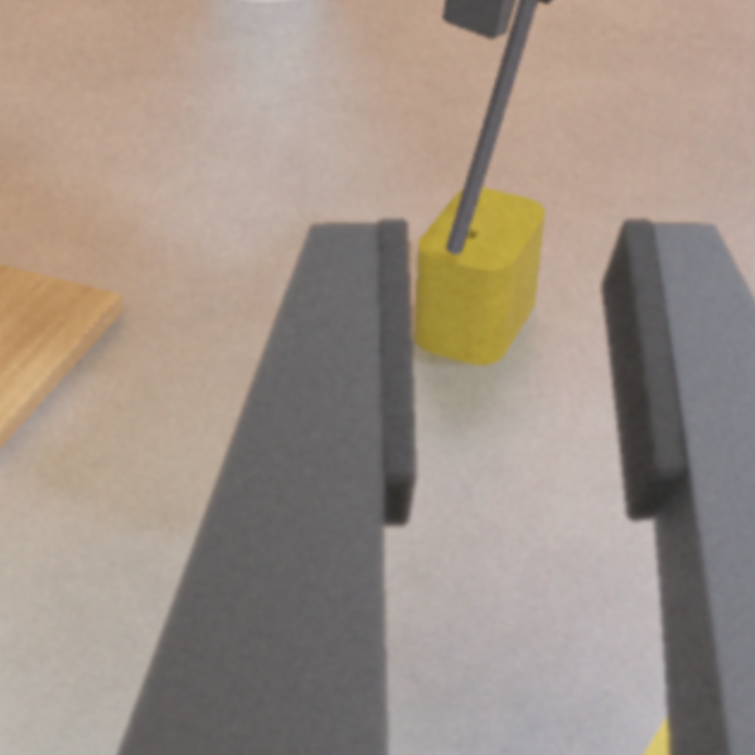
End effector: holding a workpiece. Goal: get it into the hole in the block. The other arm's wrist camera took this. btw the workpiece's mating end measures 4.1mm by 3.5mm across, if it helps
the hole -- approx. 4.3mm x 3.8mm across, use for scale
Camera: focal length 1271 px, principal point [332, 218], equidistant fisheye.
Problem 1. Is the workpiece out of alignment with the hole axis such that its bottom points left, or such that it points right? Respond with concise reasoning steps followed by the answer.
Bottom at [453, 250]
50 mm back along its center line: [518, 36]
If it were straight, that would be at [466, 35]
The difference has a component of 52.4 px right
At about 5.04 px/mm, that's 52.4 / 5.04 = 10.4 mm
Its rear end leans asin(10.4 / 50) = 12° that way, so its bottom points left
Answer: left

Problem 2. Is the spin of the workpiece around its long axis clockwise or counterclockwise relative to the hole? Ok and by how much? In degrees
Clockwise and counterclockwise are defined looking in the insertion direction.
Can't tell exactly from this view: probably between 20° clockwise and 38° counterclockwise. I'd look again from closer, or from another side.

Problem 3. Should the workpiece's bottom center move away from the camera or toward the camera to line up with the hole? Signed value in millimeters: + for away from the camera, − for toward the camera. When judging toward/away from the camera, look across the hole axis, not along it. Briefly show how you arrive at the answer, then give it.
Bottom at [453, 250], hole at [467, 233]
Gap along the axis ≈ 2.3 mm
Pushed straight in, it lands at [453, 259]
Its miss has a component of 26.9 px toward the camera
Scale that way ≈ 2.41 px/mm
Offset = 26.9 / 2.41 = 11.2 mm
Answer: 11.2

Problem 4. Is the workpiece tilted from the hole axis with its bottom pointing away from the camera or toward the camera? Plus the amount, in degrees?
toward, 5°

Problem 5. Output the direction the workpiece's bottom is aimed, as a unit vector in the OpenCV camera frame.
[-0.22, 0.86, 0.45]

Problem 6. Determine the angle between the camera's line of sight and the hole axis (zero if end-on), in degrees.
59°
